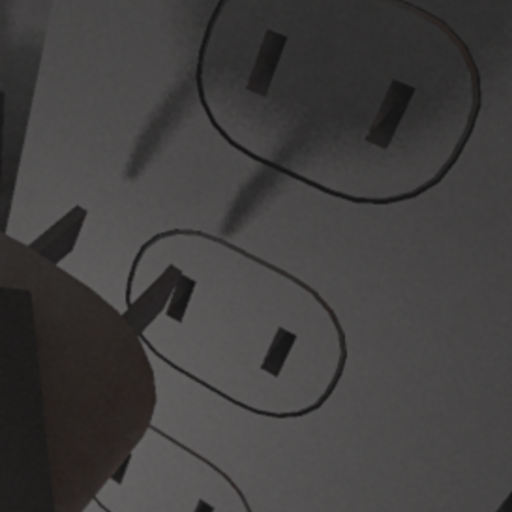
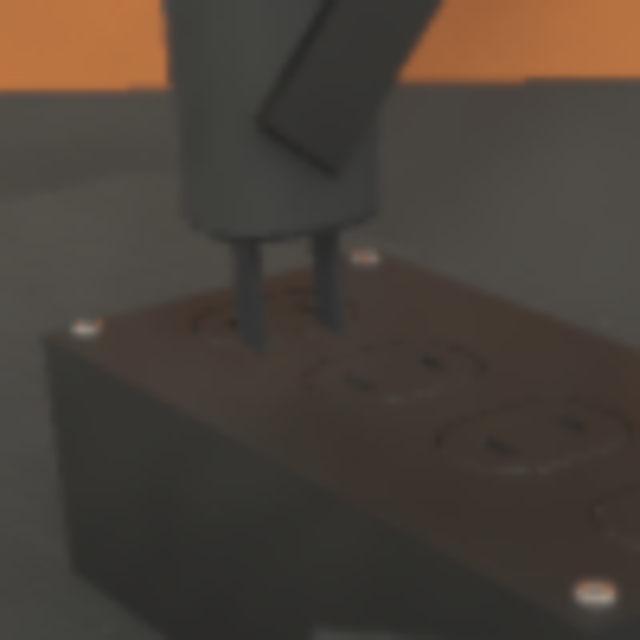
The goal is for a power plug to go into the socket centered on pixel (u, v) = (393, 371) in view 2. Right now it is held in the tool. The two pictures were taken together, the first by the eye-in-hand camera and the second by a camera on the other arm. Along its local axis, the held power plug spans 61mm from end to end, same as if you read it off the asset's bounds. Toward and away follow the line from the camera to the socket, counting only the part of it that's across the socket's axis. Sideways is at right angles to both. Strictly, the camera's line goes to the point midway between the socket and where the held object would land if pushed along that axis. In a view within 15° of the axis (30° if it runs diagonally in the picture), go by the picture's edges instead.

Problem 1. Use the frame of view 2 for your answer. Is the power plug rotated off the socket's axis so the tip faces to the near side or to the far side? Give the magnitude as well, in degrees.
0 deg
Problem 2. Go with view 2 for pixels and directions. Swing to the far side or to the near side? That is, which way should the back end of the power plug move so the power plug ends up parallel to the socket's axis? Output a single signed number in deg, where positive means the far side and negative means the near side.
0
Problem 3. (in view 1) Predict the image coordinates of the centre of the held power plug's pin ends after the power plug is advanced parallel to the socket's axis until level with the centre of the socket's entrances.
(147, 230)
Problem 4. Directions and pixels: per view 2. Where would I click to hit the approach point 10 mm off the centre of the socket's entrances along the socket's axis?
(390, 307)
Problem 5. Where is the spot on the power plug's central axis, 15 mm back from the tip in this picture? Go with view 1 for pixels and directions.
(52, 320)
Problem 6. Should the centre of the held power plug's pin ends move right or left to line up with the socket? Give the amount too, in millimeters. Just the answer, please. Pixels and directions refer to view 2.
right, 14 mm
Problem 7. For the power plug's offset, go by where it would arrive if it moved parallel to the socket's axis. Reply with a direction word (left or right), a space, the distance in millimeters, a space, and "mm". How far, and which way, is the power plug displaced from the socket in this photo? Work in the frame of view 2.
left 14 mm
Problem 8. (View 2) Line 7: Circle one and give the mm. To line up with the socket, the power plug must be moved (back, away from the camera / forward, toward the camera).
Back, away from the camera, 1 mm
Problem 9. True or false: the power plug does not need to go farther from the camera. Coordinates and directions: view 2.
False
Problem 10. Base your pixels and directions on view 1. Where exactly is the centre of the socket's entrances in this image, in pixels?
(228, 324)
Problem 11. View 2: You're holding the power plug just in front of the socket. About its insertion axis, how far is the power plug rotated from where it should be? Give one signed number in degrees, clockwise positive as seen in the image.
+5°
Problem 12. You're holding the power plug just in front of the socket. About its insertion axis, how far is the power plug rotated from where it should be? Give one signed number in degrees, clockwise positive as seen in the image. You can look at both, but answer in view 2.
+5°
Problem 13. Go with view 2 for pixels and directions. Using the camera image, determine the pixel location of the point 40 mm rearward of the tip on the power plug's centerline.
(273, 65)
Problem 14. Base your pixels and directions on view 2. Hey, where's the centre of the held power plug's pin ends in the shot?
(293, 339)
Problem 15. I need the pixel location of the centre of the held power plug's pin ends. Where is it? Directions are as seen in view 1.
(121, 255)
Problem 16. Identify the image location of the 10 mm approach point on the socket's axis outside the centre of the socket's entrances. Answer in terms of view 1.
(190, 370)
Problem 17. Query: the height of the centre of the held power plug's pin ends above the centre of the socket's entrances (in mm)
6 mm
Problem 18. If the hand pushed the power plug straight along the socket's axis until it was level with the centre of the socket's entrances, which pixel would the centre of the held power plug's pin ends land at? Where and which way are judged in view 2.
(295, 380)
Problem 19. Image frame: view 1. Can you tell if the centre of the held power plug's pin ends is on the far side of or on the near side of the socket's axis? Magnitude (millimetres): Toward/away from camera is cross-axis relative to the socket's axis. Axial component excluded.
near side, 3 mm
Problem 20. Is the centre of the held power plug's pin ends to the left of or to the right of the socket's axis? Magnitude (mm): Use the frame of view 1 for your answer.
left, 14 mm
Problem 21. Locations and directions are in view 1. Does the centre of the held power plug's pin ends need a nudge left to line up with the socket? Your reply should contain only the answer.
no
